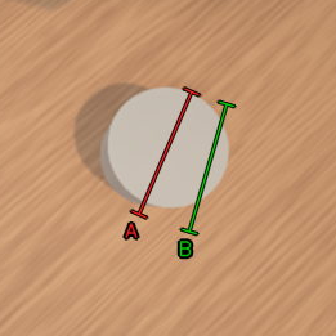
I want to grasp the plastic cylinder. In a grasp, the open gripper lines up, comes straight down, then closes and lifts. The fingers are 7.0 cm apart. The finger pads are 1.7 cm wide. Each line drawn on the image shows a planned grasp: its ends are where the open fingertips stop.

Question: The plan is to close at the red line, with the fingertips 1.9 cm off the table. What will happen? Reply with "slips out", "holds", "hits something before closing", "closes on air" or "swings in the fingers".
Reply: holds
